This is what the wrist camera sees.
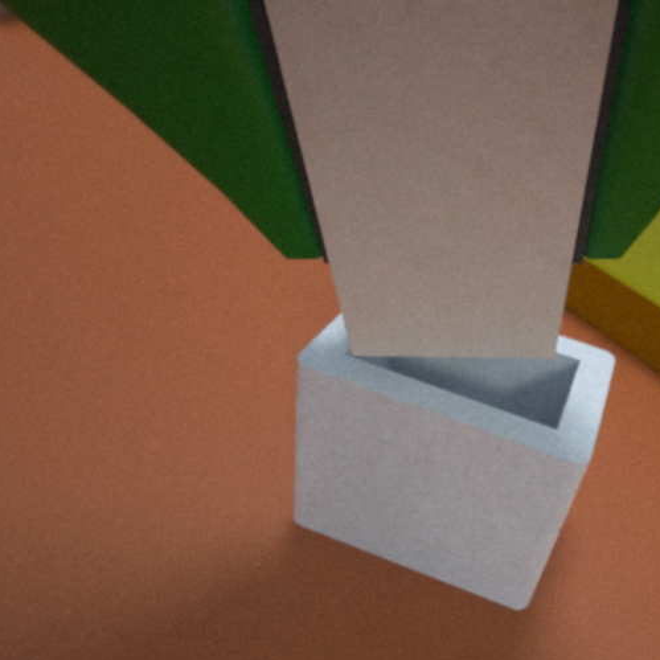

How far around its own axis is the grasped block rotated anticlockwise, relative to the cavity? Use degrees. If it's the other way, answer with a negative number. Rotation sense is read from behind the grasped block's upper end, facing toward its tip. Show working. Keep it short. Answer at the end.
Across its tip, its midline runs from (359,317) to (551,320)
Matched to the cavity, that would run from (367,295) to (547,343)
So it's rolled about 19° anticlockwise
Answer: 19
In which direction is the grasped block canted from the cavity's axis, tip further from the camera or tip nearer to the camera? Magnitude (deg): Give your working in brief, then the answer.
If it were straight, the grasped block would be seen about 59° from end-on
It's seen about 42° from end-on
Its upper end leans 59 - 42 = 17° nearer to the camera, so its tip points further from the camera
Answer: further, 17°
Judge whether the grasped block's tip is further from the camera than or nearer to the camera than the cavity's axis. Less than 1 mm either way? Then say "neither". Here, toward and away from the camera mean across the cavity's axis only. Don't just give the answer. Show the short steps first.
Tip at (455,318), cavity at (469,357)
Gap along the axis ≈ 3.8 mm
Pushed straight in, it lands at (448,352)
Its miss has a component of 0.4 px further from the camera
Scale that way ≈ 5.87 px/mm
Offset = 0.4 / 5.87 = 0.1 mm
Answer: neither
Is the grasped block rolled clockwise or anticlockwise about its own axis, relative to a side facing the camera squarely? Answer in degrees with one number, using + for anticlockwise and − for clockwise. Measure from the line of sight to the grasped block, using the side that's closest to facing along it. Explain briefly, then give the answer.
Across its tip, its midline runs from (359,317) to (551,320)
Square to the camera, that would run from (358,321) to (550,316)
So it's rolled about 3° clockwise
Answer: -3
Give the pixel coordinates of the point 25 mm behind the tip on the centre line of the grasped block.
(446,37)
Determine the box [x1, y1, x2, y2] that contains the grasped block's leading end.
[352, 280, 554, 360]
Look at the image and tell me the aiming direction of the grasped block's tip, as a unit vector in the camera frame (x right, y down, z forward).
[-0.02, 0.57, 0.82]
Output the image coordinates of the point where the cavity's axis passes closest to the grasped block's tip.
(477,324)
